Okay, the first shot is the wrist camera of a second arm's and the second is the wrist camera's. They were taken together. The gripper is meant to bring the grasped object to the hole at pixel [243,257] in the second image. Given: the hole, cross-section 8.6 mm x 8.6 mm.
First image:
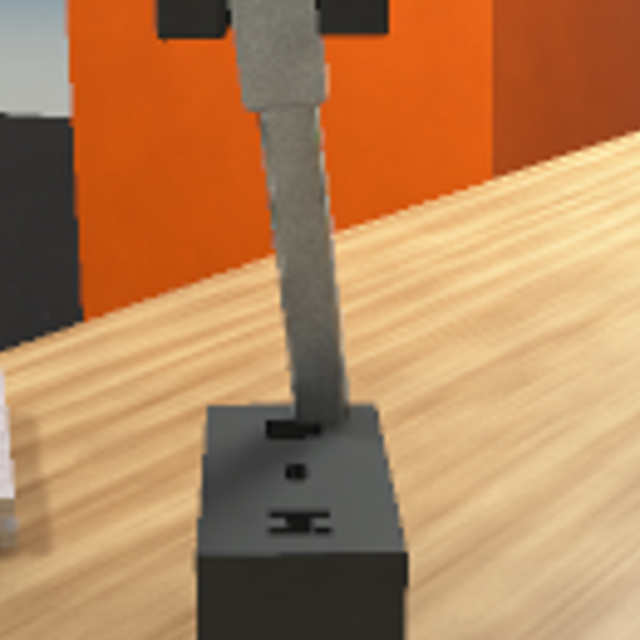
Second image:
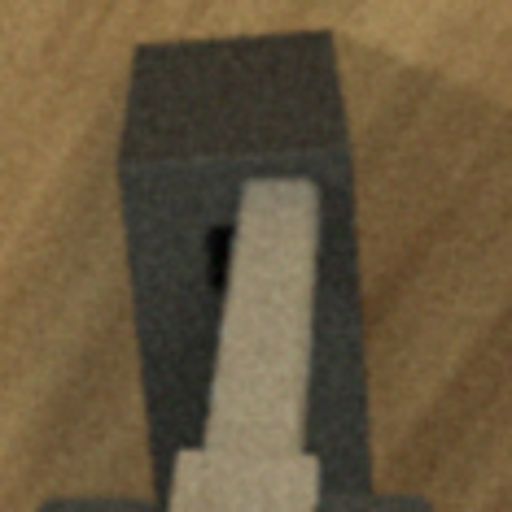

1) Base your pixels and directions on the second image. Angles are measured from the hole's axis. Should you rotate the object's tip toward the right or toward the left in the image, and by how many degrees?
Toward the left, 5°

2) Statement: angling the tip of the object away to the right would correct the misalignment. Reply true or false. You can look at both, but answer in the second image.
false

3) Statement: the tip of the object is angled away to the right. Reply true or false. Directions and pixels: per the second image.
true

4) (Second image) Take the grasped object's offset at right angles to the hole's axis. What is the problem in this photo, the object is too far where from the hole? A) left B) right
B

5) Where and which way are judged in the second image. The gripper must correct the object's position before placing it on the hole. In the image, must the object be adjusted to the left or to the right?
To the left

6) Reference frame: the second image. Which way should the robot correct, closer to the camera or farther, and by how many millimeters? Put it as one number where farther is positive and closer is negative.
+6.0 mm

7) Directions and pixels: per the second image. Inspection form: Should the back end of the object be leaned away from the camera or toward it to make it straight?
The back end should be leaned 6° toward the camera.
